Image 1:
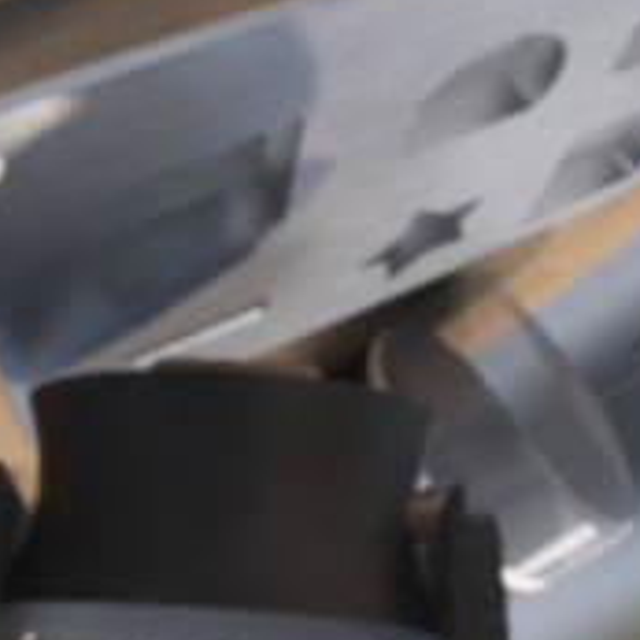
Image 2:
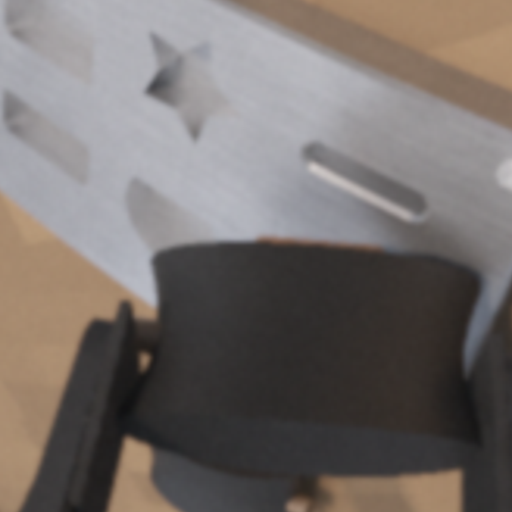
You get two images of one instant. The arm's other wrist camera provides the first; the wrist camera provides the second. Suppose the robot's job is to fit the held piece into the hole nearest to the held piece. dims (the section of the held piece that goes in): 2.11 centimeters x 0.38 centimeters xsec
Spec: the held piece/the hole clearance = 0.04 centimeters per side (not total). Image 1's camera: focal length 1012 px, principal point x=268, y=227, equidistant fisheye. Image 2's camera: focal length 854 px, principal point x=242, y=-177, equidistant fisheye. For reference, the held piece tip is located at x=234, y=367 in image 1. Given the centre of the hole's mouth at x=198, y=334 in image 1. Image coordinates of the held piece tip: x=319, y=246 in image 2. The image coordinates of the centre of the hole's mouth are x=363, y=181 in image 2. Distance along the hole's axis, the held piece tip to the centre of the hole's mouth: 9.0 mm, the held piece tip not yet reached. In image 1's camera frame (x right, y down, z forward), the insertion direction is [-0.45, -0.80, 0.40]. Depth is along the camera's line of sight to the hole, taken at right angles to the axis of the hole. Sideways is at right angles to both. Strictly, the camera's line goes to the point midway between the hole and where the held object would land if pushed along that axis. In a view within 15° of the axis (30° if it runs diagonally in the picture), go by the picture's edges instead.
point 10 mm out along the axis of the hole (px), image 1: x=230, y=398
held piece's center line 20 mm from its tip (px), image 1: x=222, y=516
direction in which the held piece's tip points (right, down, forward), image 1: [0.05, -0.77, 0.64]
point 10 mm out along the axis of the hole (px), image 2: x=330, y=213
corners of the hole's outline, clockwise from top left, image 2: x=308, y=140, x=427, y=200, x=419, y=222, x=303, y=162
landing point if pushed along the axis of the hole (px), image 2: x=349, y=217
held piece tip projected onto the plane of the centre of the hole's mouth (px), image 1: x=204, y=306

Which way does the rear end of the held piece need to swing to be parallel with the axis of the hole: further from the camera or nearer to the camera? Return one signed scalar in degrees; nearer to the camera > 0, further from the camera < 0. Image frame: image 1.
-18

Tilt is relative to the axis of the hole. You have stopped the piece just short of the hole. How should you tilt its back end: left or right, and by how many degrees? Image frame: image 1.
Right, 27°

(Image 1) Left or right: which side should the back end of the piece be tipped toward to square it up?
Right

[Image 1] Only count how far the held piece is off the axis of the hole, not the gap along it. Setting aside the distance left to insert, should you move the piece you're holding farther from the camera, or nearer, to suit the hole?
Farther

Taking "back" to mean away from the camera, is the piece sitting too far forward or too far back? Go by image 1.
too far forward

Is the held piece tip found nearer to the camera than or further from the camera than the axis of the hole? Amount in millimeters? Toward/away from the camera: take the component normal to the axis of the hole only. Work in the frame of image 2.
8.0 mm further

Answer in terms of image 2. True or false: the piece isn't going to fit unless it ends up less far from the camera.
True
